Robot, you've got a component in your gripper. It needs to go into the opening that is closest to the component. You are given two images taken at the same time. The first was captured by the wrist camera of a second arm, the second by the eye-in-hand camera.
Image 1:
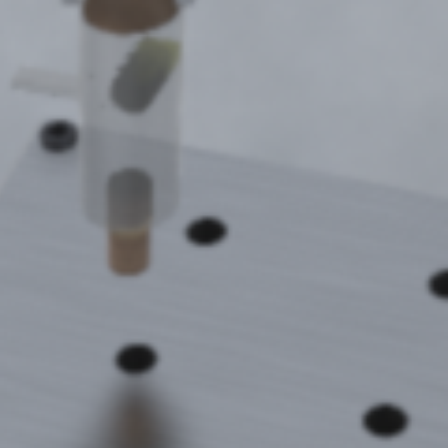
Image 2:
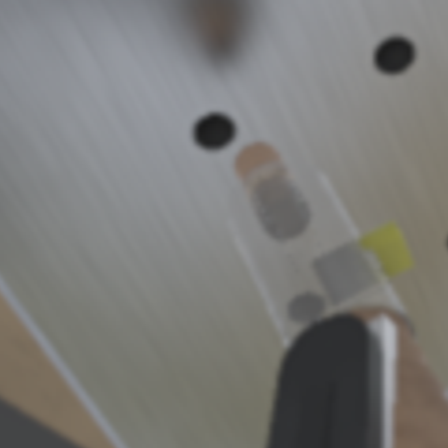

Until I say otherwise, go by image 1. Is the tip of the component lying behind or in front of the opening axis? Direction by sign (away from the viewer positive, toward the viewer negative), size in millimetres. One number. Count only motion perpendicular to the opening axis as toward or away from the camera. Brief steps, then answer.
Image 1: tip at [129, 263], opening at [135, 358]
Image 2: tip at [256, 161], opening at [214, 131]
Let g be the gap along the axis, d the offset away from image 1's camera, and s the offset to the right in image 1
s ≈ -0.5 mm
In image 1 it looks 12.6 mm out along the axis: 0.67 g + 0.74 d = 12.6
In image 2 it looks 4.7 mm out along the axis: 0.55 g - 0.46 d + 0.7 s = 4.7
Solving: g = 13.3 mm, d = 5.0 mm
Answer: +5.0
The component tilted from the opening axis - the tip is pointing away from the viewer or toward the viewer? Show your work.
If it were straight, the component would be seen about 45° from end-on
It's seen about 50° from end-on
Its rear end leans 50 - 45 = 5° away from the viewer, so its tip points toward the viewer
Answer: toward
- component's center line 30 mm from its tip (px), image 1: [130, 69]
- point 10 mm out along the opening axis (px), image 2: [227, 175]
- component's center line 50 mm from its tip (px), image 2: [396, 424]
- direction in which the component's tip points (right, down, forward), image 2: [-0.39, -0.58, 0.72]
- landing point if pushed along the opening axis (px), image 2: [237, 104]
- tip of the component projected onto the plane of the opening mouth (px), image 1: [131, 332]
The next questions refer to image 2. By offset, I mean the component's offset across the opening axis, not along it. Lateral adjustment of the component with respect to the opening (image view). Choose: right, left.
Left
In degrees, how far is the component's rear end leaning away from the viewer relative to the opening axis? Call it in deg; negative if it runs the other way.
-1
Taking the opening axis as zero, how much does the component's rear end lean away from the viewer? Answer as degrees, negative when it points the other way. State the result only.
-1
